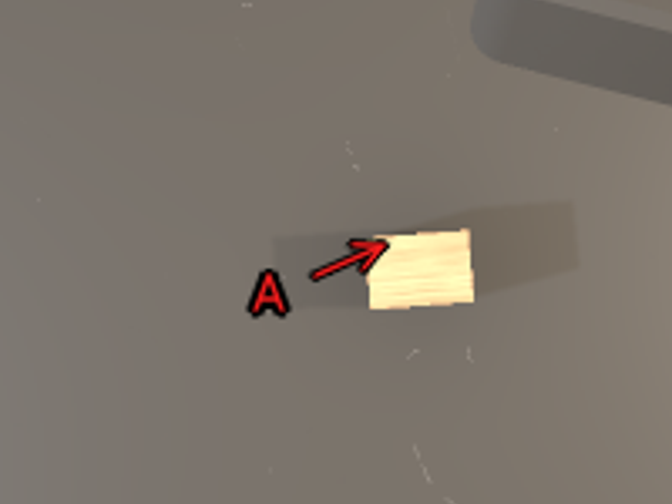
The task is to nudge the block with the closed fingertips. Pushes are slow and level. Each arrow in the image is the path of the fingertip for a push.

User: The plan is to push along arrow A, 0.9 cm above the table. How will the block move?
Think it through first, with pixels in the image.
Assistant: The push goes from (314, 275) to (382, 245).
In the image, it goes mostly right.
The center of mass is at (418, 269).
The push's line passes above the center of mass.
Pushing right, above the center of mass, turns it clockwise.
Answer: It slides, and turns clockwise by about 45° (seen from above).
